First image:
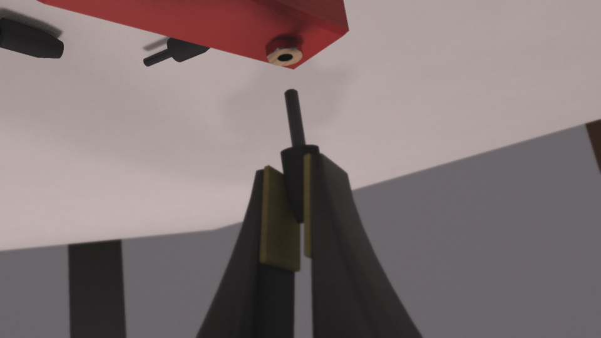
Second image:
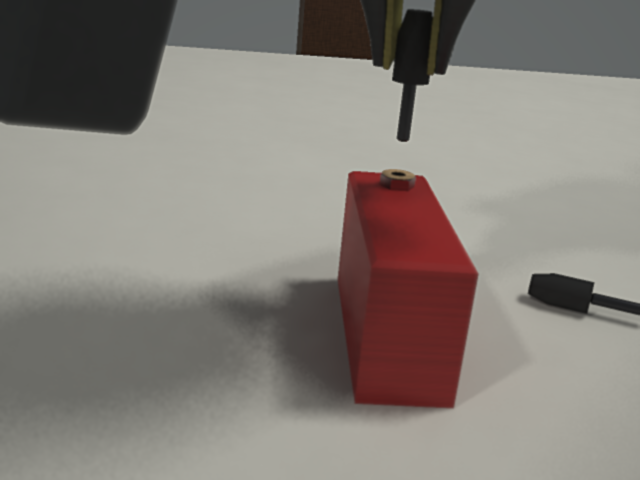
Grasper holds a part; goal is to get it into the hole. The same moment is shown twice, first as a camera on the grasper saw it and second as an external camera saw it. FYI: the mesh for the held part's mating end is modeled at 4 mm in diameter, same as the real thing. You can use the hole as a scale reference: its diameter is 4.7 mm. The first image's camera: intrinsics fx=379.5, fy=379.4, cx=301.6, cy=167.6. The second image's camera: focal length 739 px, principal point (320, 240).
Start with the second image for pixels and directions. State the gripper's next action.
It's lined up and straight, so guide it straight in.

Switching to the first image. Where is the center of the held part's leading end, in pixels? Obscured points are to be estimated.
(290, 90)

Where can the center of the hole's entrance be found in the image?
(285, 57)

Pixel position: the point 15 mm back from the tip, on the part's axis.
(298, 140)

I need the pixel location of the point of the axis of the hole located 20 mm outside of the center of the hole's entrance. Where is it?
(294, 121)

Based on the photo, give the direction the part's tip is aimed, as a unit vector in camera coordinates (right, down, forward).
[-0.15, -0.97, 0.20]

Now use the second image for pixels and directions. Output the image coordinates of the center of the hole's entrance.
(398, 174)

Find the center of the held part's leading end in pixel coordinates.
(402, 140)

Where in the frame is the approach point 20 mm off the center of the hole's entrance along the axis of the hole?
(406, 110)

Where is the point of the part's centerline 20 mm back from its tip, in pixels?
(411, 74)

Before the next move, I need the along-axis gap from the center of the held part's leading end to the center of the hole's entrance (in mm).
11

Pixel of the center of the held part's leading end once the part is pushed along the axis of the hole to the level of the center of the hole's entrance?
(398, 174)

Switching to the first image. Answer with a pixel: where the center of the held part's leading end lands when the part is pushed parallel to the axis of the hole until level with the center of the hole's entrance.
(285, 57)
